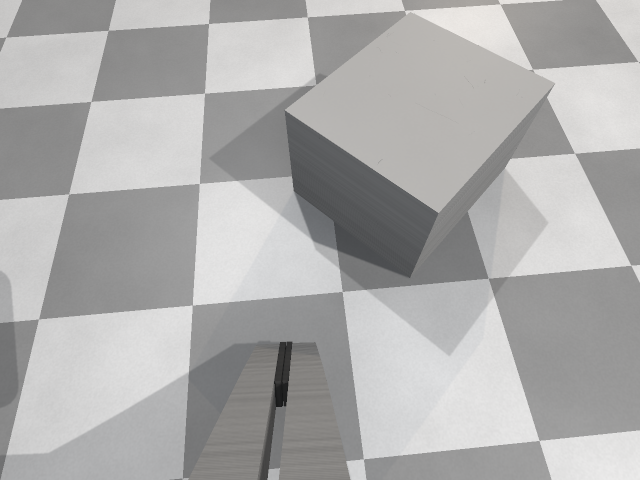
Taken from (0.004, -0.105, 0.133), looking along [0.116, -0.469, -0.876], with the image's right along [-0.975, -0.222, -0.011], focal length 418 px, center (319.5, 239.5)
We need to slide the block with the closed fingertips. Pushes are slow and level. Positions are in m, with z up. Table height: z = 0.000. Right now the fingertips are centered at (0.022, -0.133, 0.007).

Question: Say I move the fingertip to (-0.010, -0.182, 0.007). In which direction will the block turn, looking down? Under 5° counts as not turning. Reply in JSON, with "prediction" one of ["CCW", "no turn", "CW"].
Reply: {"prediction": "CCW"}

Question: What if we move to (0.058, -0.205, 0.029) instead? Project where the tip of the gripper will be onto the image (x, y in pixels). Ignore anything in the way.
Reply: (234, 109)

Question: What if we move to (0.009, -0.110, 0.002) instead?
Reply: (312, 445)

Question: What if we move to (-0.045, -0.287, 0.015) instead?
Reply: (523, 37)

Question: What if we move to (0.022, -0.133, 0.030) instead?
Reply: (279, 329)
